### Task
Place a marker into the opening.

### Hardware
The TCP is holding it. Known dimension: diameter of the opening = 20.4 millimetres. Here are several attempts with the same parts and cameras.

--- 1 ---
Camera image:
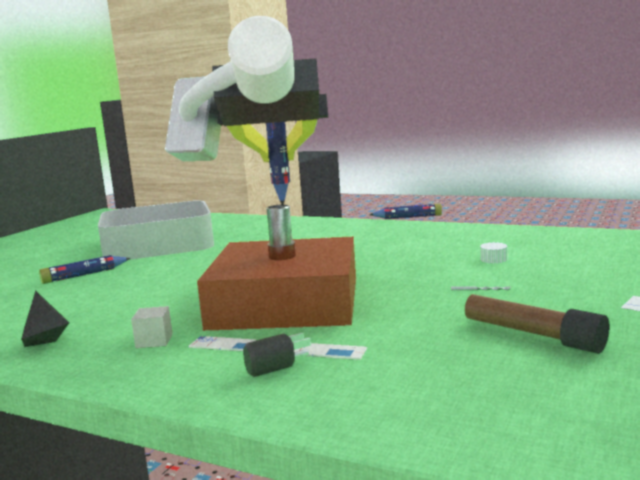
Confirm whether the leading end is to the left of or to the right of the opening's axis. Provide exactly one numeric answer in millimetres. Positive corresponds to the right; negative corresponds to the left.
+5

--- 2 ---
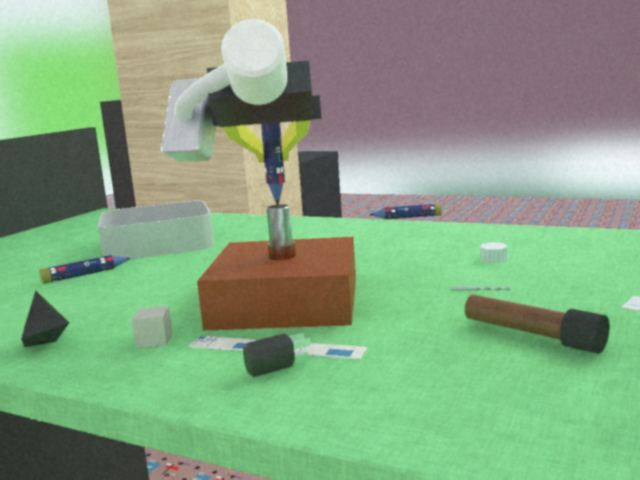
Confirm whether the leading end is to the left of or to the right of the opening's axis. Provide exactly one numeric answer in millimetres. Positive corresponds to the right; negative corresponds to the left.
0

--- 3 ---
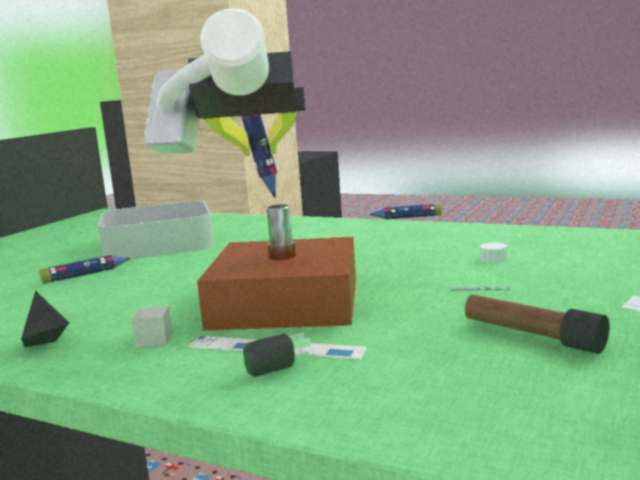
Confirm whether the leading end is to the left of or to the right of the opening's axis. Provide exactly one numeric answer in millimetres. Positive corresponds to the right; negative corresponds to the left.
-2
